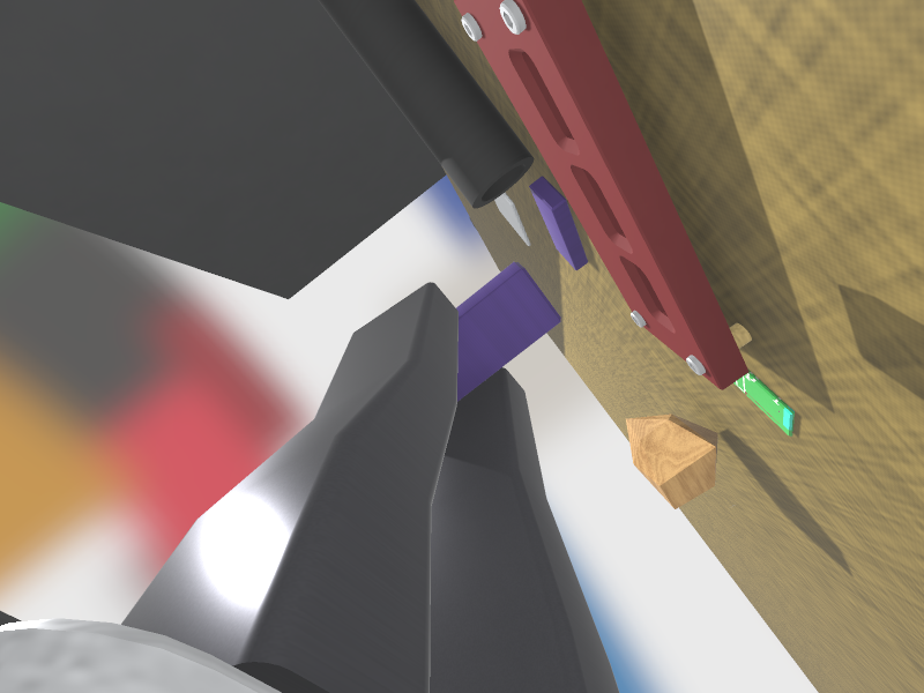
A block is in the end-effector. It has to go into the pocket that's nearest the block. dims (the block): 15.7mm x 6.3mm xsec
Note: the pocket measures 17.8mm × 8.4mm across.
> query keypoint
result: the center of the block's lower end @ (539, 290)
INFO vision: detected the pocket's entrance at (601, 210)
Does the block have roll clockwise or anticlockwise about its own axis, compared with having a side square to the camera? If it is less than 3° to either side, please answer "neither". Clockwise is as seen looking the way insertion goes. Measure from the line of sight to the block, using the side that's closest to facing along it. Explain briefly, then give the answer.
Across its leading end, its midline runs from (521, 265) to (557, 313)
Square to the camera, that would run from (519, 264) to (560, 316)
So it's rolled about 26° clockwise
Final answer: Clockwise
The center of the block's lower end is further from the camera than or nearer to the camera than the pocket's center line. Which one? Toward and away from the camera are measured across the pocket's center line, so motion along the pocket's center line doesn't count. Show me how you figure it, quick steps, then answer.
Leading end at (539, 290), pocket at (601, 210)
Gap along the axis ≈ 19.4 mm
Pushed straight in, it lands at (614, 234)
Its miss has a component of 4.0 px further from the camera
Scale that way ≈ 1.22 px/mm
Offset = 4.0 / 1.22 = 3.3 mm
Final answer: Further
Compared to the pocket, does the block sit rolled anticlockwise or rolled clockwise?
Anticlockwise
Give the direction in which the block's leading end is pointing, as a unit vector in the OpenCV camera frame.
[0.78, -0.61, -0.11]
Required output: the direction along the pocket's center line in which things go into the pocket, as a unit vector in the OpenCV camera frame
[0.80, -0.59, -0.11]
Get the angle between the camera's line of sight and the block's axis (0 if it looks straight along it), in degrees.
86
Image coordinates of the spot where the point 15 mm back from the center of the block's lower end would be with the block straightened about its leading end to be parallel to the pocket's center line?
(483, 331)
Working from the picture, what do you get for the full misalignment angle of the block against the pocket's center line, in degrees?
2
